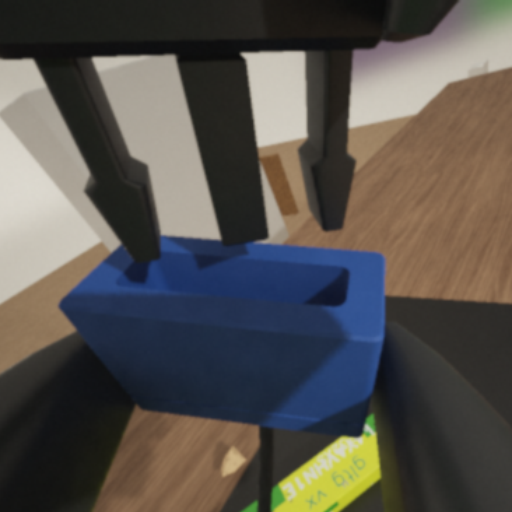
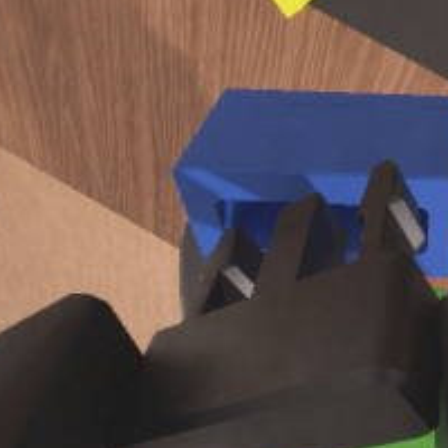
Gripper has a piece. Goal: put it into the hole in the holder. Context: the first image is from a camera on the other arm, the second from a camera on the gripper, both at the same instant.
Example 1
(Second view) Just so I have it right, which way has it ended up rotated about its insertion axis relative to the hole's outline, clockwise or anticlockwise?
Anticlockwise

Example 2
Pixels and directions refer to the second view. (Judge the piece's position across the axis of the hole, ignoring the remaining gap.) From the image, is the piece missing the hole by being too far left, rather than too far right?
Yes

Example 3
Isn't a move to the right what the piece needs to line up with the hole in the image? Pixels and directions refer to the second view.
Yes

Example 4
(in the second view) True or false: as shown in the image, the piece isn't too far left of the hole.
False

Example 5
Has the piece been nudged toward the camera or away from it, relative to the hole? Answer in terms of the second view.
Toward it

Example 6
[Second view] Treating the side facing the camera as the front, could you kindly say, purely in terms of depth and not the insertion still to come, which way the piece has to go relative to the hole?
Toward the back

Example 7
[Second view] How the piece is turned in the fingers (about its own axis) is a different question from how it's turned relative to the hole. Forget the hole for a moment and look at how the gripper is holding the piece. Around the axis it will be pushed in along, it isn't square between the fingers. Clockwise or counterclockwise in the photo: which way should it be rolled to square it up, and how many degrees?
clockwise, 27 degrees
